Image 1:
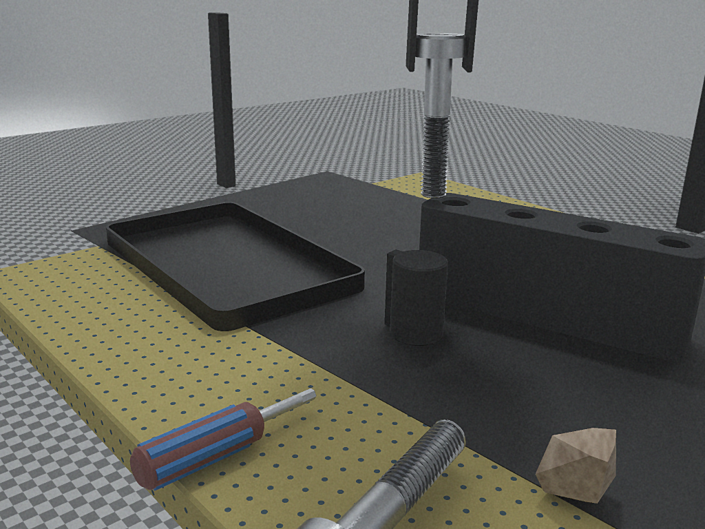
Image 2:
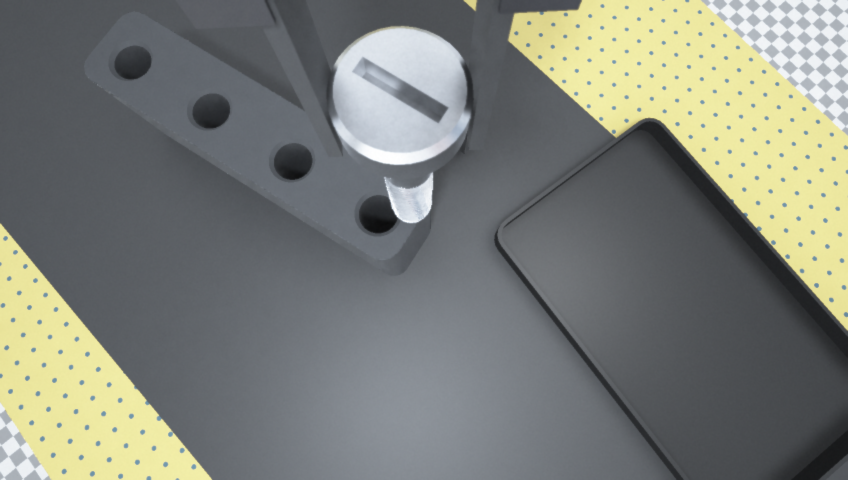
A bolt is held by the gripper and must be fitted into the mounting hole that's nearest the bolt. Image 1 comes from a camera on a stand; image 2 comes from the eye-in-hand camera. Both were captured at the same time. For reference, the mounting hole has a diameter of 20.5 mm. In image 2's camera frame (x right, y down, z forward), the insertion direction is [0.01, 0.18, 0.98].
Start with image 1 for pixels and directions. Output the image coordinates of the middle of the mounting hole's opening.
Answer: (454,201)
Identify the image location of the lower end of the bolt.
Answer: (433,195)
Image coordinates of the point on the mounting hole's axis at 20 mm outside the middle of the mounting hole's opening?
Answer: (456,176)
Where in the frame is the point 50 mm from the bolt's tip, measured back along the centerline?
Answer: (436,130)
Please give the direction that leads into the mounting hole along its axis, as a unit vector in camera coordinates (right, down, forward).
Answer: [-0.02, 0.93, 0.38]
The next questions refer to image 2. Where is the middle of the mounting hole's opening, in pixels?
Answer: (378,213)
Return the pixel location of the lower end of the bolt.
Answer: (411,204)
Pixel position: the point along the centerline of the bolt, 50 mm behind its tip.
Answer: (408,173)
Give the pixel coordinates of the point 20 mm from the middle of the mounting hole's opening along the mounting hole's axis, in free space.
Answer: (373,203)
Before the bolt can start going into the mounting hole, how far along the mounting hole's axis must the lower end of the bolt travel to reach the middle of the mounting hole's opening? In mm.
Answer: 5.9 mm
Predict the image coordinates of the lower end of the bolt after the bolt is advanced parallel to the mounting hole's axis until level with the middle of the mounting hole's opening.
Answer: (412,207)
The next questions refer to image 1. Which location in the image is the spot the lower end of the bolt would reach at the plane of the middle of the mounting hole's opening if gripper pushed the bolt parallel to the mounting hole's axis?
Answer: (433,202)
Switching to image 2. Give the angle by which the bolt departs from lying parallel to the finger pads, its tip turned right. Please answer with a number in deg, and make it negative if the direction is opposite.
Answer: -1
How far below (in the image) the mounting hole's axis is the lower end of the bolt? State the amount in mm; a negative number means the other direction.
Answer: -3.3
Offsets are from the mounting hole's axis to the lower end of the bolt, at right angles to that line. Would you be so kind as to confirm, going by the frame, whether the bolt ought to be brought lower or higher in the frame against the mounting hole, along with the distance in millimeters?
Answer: Lower, 3.3 mm
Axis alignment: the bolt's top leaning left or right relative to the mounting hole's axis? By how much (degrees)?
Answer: right, 1°
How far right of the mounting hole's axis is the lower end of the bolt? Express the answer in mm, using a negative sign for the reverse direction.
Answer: +17.4
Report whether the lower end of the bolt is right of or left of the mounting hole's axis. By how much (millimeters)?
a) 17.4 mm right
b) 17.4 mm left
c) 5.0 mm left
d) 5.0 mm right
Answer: a
